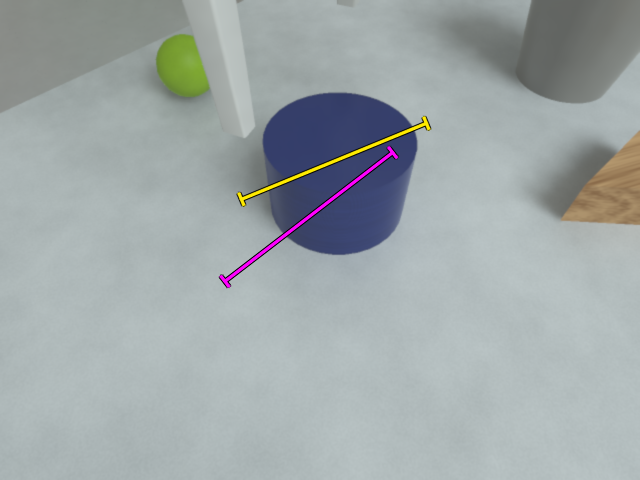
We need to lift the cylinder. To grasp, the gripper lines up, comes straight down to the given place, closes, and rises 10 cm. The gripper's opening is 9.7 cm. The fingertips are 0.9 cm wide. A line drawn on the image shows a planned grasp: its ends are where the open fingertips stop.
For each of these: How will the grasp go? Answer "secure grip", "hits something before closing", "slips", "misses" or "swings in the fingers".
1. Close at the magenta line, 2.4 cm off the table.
hits something before closing
